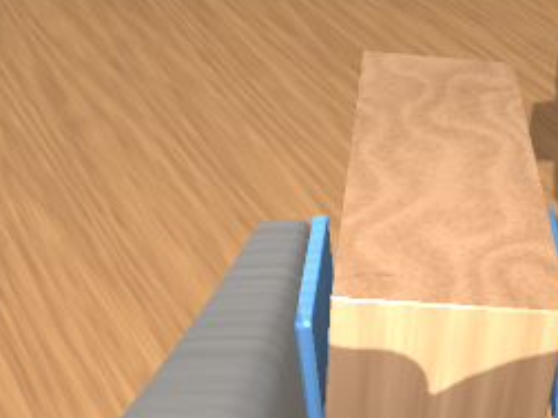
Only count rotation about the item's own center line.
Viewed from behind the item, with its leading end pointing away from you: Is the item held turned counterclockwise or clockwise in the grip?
Clockwise

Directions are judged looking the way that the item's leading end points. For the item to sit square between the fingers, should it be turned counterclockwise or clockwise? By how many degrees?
7° counterclockwise

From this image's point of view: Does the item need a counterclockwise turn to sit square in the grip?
Yes

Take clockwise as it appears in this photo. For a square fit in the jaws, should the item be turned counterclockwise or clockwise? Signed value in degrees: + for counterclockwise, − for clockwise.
+7

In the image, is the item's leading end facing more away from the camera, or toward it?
Away
